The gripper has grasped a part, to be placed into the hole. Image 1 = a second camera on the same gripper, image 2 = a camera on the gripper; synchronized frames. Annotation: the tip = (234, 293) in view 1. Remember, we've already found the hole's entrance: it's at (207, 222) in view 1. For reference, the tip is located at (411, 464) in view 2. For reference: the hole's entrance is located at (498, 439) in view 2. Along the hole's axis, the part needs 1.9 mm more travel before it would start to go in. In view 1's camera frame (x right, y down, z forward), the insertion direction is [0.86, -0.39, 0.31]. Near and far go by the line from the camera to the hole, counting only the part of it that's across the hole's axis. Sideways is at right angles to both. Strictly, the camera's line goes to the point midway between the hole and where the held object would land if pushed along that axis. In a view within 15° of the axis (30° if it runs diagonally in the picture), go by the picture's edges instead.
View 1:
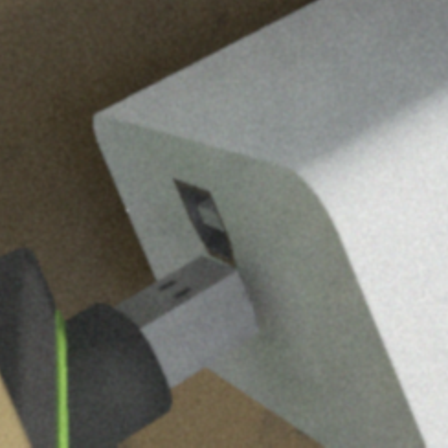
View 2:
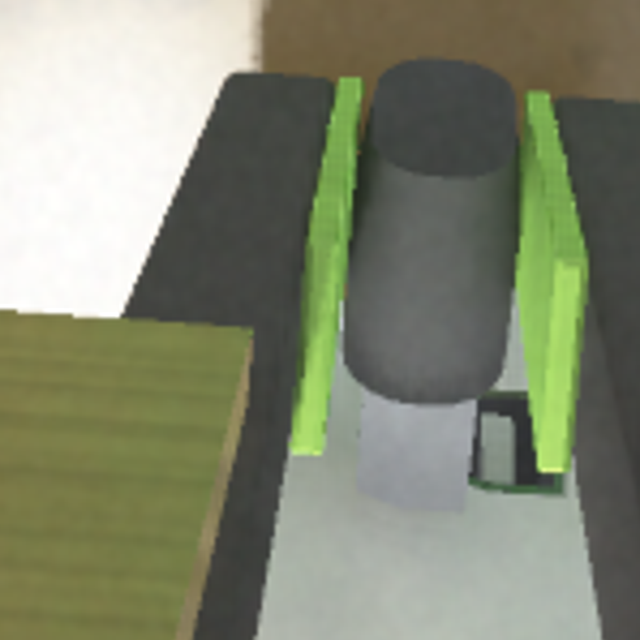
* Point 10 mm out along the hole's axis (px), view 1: (126, 268)
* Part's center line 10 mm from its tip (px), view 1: (152, 343)
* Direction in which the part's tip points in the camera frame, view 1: [0.85, -0.39, 0.35]
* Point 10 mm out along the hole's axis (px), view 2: (511, 328)
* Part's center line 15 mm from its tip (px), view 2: (427, 295)
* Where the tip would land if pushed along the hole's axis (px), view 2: (409, 485)
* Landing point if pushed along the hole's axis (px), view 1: (249, 284)
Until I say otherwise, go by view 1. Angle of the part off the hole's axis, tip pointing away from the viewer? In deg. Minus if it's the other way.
2
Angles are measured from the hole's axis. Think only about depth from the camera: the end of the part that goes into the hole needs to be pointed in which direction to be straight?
Toward the camera
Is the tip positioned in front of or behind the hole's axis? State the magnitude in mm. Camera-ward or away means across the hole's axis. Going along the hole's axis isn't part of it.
In front, 2.1 mm
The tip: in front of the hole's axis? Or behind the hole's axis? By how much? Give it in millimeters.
In front, 2.1 mm
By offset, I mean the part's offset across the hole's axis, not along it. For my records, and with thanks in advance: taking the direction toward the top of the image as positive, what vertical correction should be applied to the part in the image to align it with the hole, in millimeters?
+7.5 mm
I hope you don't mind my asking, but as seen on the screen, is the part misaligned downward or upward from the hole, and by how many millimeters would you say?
Downward, 7.5 mm
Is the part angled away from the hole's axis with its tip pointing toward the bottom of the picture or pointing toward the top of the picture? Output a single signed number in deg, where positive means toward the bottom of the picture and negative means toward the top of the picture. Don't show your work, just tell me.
-1
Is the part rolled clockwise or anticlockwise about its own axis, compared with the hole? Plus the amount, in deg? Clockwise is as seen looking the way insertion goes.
Clockwise, 1°
